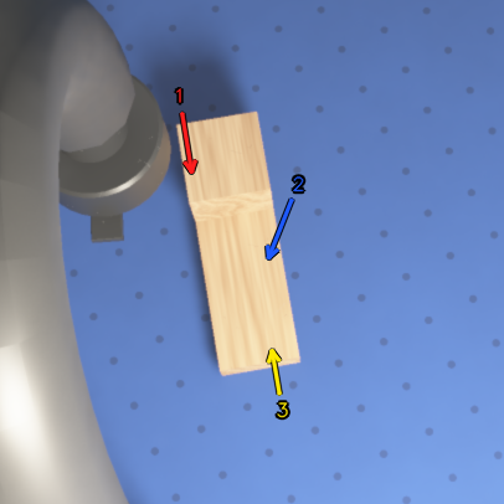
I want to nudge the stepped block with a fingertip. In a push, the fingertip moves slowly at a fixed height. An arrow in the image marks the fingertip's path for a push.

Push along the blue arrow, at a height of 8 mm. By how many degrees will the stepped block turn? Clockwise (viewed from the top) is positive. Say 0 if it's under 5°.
10
